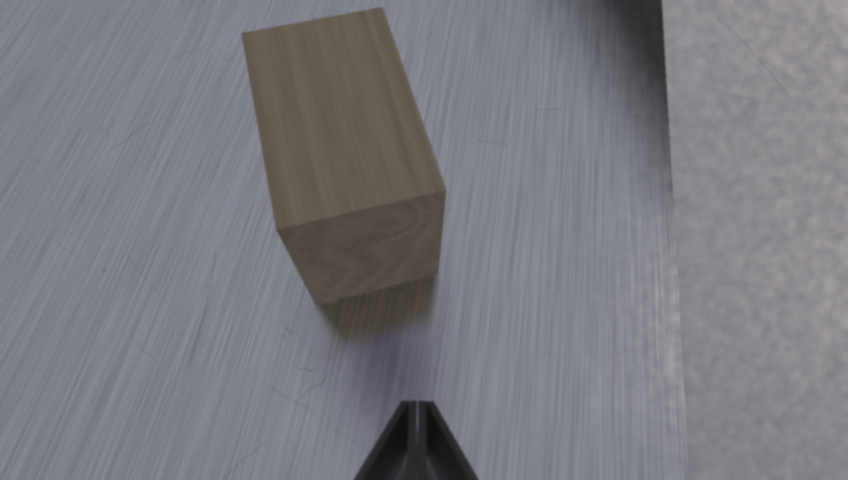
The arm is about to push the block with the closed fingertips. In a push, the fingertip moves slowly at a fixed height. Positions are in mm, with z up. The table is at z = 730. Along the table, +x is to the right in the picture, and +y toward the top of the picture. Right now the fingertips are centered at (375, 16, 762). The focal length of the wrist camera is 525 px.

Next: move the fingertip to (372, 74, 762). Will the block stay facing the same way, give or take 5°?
No.

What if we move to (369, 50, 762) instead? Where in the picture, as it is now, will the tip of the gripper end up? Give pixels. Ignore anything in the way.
(392, 266)

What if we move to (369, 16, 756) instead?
(388, 429)

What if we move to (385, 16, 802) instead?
(497, 388)
